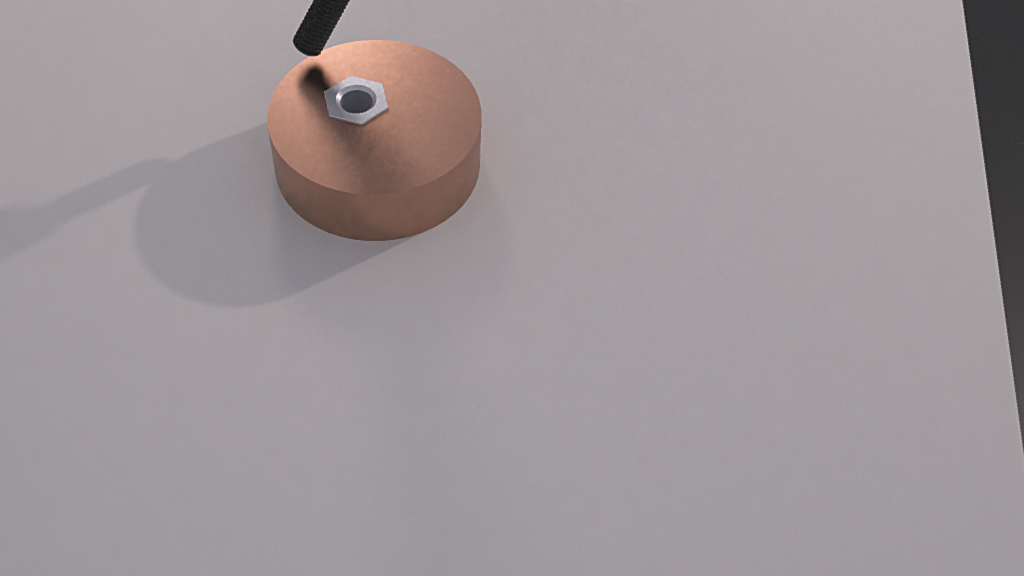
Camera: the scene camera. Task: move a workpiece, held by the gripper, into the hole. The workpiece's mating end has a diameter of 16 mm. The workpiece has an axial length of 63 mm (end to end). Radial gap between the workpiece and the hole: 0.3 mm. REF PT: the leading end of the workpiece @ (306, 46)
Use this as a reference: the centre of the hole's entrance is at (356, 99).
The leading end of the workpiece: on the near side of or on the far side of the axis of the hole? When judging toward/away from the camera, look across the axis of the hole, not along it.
Far side

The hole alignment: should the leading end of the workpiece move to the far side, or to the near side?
Near side

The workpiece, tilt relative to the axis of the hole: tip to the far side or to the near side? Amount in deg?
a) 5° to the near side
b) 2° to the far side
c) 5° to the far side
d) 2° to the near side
a

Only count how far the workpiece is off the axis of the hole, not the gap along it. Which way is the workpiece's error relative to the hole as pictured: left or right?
Left

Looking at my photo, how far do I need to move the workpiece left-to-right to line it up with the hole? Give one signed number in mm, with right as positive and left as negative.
+22.3 mm

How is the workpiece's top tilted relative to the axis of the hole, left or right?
Right

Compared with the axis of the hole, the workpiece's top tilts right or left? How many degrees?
Right, 29°
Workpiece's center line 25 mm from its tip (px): (326, 9)
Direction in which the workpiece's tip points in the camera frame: [-0.50, 0.63, 0.59]
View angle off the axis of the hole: 45°
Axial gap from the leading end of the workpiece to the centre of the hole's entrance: 7.4 mm
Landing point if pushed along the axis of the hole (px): (307, 57)
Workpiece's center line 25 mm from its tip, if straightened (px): (302, 9)
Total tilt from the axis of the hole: 29°
